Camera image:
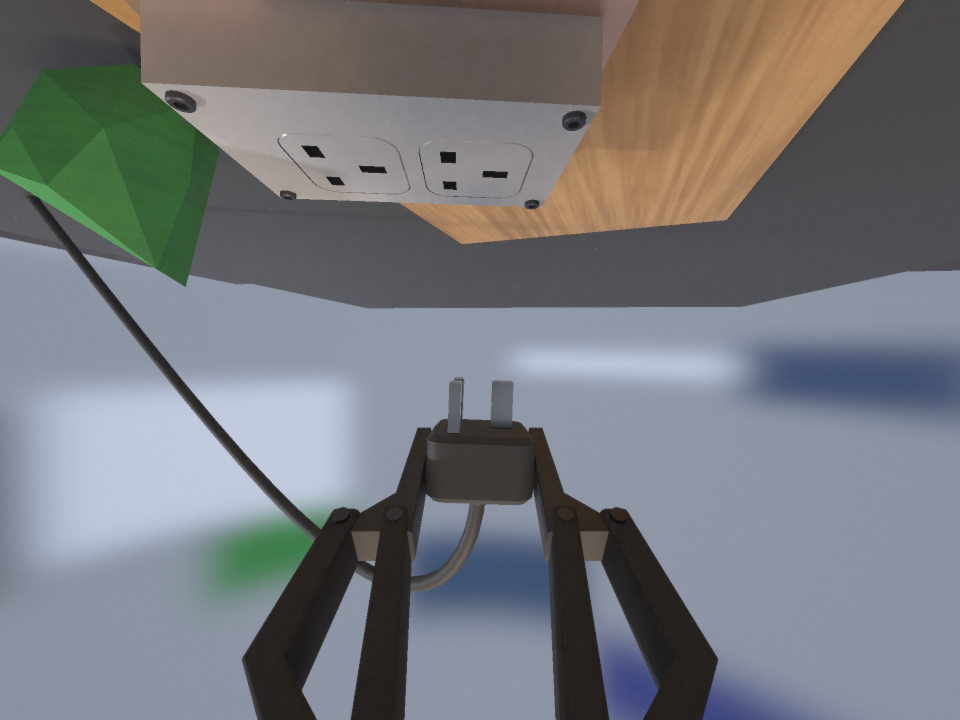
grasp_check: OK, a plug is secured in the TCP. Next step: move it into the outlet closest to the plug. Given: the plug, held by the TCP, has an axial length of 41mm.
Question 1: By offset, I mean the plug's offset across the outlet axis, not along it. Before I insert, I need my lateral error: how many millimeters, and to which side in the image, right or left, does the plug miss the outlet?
4.2 mm, right
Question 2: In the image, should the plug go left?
Yes
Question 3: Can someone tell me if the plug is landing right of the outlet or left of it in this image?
It's landing right of it.
